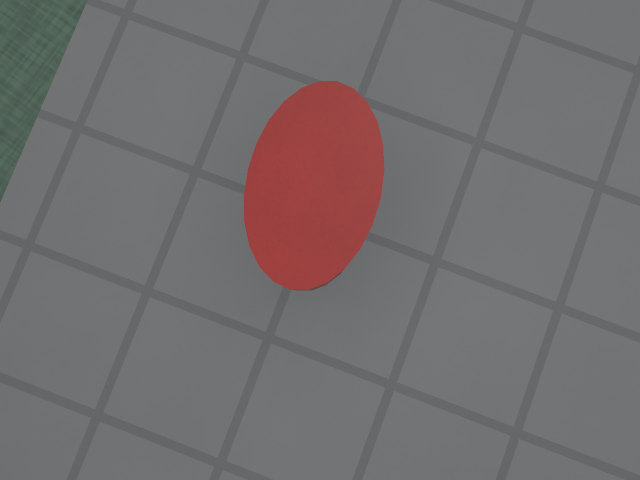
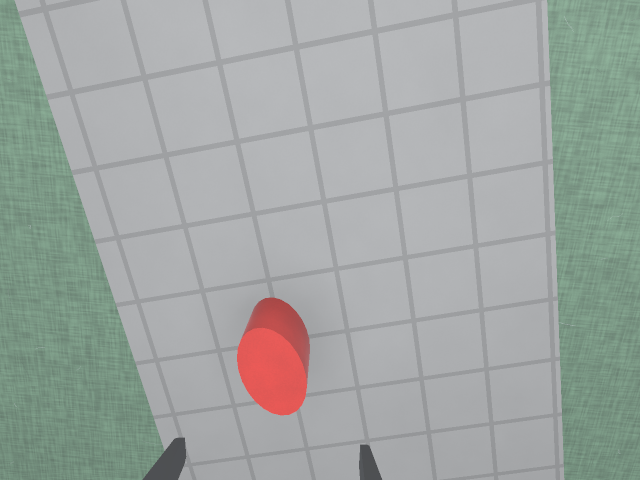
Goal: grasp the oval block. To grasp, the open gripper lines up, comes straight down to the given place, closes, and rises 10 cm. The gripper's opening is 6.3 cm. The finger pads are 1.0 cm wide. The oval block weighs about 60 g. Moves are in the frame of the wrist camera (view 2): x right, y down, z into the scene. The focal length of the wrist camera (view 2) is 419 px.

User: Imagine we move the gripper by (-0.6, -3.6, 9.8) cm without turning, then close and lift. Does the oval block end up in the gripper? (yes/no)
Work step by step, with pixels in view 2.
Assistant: Open fingertips: (228, 305) and (333, 308)
Their height above the table: 1.7 cm
Way in: clear.
The fingers overlap it by 2.5 cm from their tips.
They meet a corner or a slope.
That's too steep for friction to hold.
Answer: no

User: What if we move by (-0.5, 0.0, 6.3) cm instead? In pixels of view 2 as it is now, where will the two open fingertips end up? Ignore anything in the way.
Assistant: (215, 386) and (338, 390)

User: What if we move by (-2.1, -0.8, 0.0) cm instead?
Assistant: (127, 425) and (301, 431)

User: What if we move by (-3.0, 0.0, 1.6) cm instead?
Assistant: (124, 427) and (281, 433)

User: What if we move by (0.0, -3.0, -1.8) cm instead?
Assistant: (167, 382) and (365, 390)

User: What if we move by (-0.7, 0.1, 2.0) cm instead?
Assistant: (184, 425) and (338, 431)

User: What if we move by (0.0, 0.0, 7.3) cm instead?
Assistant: (229, 380) and (346, 384)
